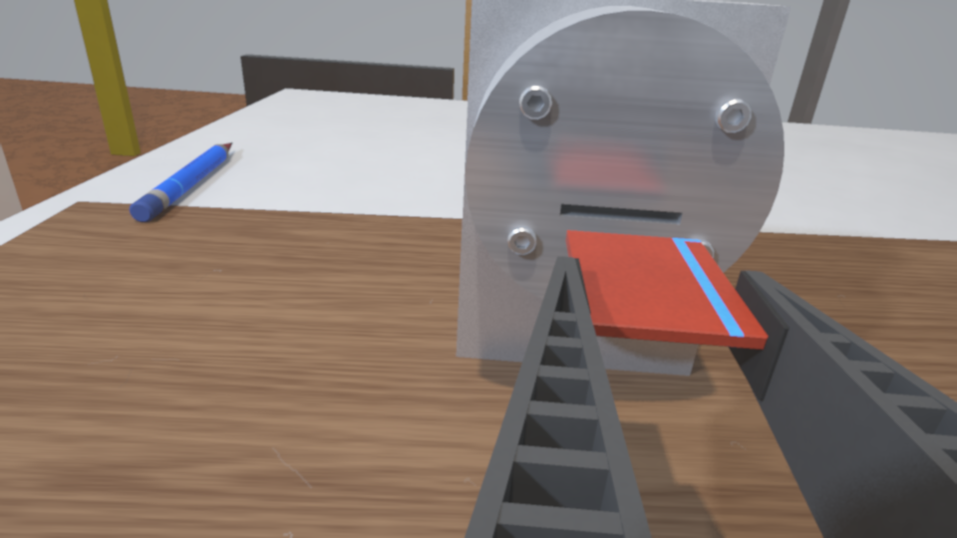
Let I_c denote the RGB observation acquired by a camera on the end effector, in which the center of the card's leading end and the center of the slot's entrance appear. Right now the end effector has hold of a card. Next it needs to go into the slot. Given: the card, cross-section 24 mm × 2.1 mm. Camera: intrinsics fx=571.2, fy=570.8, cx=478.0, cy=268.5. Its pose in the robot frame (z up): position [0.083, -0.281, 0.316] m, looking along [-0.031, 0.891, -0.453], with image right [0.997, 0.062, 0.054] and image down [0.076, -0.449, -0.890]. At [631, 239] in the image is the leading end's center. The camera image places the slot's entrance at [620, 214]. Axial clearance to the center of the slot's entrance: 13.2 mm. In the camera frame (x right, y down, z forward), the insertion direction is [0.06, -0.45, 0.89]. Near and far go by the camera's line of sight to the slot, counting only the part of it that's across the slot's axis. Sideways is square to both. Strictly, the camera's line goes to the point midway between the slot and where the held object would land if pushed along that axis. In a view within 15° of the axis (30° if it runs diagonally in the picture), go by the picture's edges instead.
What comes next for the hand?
It's lined up and straight, so guide it straight in.
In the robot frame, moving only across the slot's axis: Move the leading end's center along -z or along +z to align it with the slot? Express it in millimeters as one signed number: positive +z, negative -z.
-0.1
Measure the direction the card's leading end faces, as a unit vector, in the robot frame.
[0.00, 1.00, 0.00]
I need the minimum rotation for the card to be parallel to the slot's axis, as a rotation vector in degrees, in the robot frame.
[0, 0, 0]
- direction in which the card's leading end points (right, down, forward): [0.06, -0.45, 0.89]
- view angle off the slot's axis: 23°
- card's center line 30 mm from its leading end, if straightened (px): [671, 328]
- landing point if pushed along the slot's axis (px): [620, 213]
